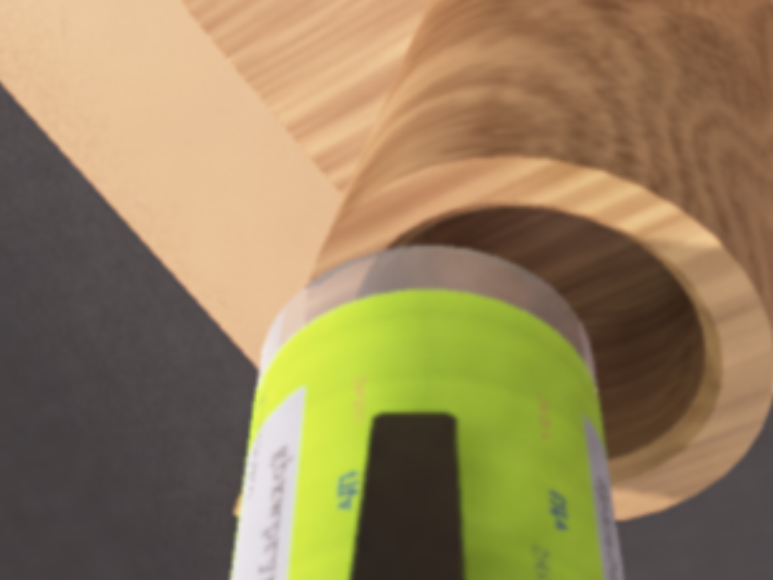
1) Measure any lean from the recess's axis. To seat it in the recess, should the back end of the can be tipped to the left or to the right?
left
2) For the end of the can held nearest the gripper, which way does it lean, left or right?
right
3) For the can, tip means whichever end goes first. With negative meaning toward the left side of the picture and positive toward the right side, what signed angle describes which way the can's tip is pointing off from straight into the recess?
-12°
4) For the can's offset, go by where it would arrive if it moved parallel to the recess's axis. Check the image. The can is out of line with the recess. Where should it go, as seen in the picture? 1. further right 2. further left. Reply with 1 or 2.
1
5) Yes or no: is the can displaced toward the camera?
No
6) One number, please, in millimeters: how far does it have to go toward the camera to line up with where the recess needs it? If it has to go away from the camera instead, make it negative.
+2.1 mm
